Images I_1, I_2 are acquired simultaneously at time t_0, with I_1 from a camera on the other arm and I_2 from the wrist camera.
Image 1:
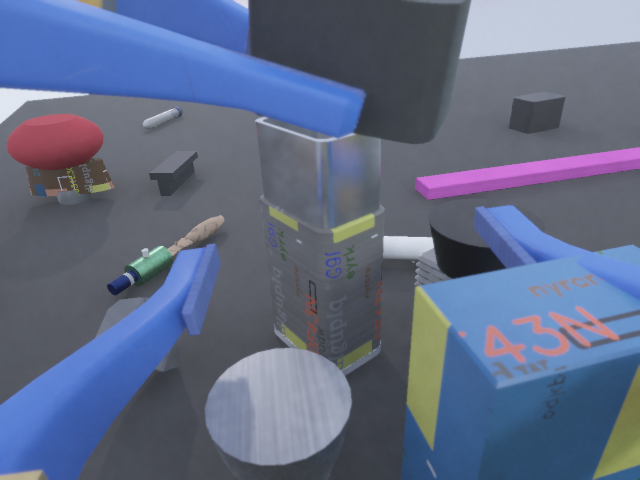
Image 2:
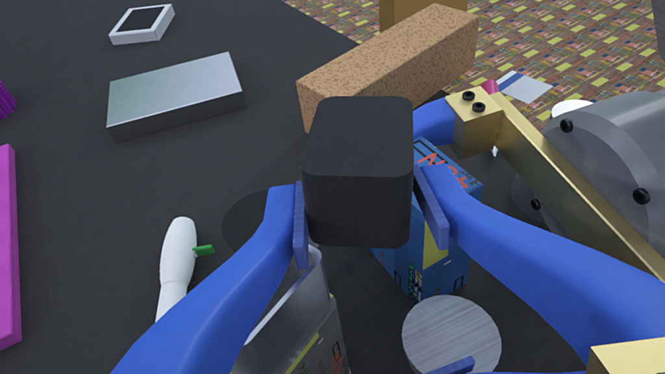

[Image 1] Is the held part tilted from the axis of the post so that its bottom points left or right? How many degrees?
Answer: 5.3 degrees left
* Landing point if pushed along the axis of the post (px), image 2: (364, 224)
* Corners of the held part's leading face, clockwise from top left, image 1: (242, 113), (296, 85), (450, 109), (429, 148)
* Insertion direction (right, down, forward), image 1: [0.04, 0.88, 0.48]
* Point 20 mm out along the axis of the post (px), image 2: (236, 232)
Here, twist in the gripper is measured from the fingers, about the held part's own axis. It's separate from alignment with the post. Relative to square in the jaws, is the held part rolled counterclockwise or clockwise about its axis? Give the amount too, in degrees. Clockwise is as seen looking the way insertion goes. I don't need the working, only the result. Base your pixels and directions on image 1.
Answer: 11.4 degrees clockwise
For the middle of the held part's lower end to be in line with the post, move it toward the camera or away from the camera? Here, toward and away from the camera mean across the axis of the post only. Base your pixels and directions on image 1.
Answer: Away
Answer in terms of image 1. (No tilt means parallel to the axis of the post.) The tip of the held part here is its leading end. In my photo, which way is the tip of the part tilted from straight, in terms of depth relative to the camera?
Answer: Away from the camera
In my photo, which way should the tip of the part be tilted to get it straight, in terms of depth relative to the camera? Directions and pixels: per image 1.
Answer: Toward the camera
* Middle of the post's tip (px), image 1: (316, 122)
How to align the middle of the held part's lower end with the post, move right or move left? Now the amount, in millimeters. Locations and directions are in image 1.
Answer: 9 mm left
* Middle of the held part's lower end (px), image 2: (362, 199)
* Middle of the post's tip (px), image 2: (255, 279)
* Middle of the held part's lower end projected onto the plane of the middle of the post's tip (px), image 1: (352, 160)
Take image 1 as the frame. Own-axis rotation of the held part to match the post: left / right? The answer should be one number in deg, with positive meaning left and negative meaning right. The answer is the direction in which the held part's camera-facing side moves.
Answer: 29.9
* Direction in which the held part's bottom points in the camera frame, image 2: [0.06, 0.78, 0.62]
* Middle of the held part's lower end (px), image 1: (351, 111)
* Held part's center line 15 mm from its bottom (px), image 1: (358, 33)
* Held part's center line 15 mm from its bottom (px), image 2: (361, 154)
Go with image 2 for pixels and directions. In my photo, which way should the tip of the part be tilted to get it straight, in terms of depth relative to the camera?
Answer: Away from the camera
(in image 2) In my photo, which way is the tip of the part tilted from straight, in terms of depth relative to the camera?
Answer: Toward the camera
